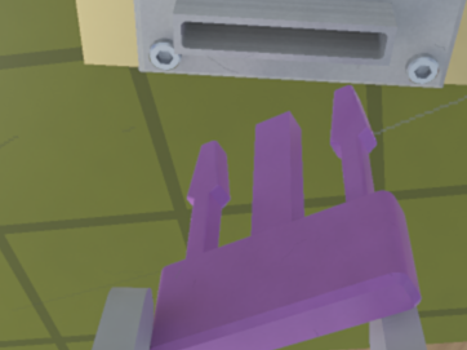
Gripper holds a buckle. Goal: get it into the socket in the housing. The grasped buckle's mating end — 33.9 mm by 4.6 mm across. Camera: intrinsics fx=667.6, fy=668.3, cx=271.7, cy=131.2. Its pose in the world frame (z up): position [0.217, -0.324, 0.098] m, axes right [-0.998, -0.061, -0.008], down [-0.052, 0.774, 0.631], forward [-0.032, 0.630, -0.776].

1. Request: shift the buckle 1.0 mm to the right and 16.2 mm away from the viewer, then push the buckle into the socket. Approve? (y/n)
No. That move goes the wrong way. Twist the buckle 31° clockwise, as seen from its tail end. Shift the buckle 1.0 mm to the right and 16.2 mm toward the viewer. Then guide it straight in.
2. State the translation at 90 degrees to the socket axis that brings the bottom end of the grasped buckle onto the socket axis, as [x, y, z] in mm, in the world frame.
[0.2, -16.3, 0.0]
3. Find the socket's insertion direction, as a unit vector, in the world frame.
[0.00, 0.00, -1.00]
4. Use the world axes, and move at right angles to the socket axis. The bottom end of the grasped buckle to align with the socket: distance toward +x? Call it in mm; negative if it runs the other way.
0.2
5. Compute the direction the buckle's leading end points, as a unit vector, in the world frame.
[0.00, 0.00, -1.00]
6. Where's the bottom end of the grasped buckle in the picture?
(278, 125)
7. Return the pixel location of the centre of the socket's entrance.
(283, 40)
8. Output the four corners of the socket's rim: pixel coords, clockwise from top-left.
(180, 20), (388, 32), (383, 59), (181, 48)
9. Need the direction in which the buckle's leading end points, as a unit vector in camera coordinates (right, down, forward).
[0.01, -0.63, 0.78]
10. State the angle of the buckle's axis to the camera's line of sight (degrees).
39°
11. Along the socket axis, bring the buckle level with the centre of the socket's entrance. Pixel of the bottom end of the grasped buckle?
(278, 116)
